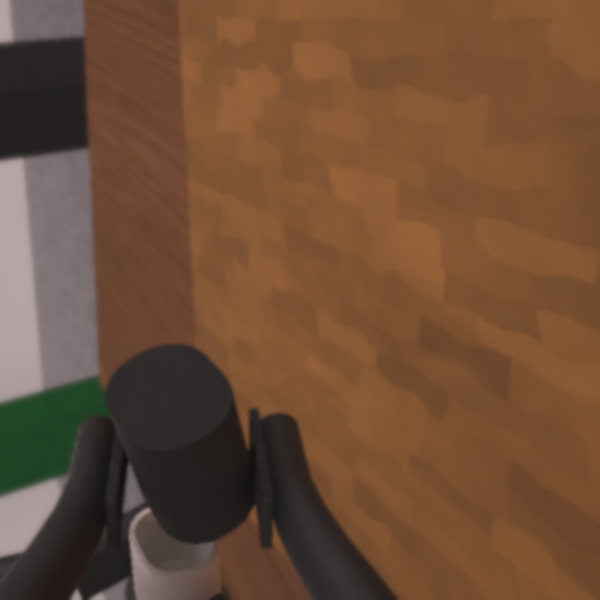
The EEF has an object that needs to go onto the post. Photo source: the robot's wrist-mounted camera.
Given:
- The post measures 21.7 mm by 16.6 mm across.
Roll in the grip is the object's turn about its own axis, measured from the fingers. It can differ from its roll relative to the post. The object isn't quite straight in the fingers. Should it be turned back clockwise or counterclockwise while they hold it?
It should be turned back clockwise, 29 degrees.
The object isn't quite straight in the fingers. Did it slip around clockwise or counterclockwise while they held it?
It slipped around counterclockwise, 29 degrees.
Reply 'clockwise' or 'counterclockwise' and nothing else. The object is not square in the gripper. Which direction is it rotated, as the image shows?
counterclockwise
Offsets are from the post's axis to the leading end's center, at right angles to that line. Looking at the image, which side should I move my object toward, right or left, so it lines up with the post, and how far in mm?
Left, 5.7 mm
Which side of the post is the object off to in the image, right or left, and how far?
Right, 5.7 mm
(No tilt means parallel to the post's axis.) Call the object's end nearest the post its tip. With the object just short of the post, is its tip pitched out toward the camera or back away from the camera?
Back away from the camera
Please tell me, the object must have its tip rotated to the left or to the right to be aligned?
To the left.
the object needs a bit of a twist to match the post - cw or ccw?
cw
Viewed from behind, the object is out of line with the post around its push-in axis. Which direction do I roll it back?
Clockwise
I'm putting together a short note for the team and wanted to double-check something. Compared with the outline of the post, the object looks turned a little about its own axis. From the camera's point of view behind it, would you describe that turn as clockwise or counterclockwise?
Counterclockwise
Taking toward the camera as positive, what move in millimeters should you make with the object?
-4.5 mm
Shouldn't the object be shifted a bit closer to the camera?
No
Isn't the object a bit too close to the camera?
Yes
